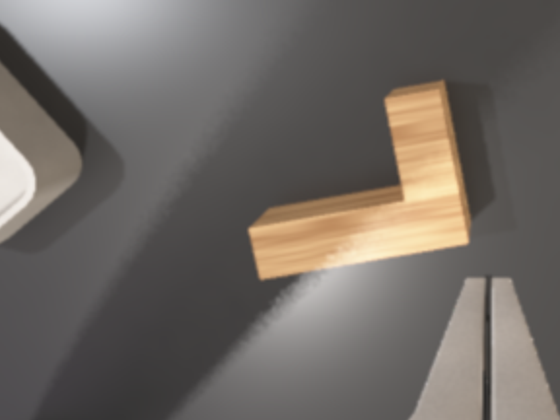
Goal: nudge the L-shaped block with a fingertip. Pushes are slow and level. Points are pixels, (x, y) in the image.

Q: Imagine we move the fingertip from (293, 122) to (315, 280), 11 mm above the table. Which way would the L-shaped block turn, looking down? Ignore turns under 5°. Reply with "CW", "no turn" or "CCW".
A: CCW
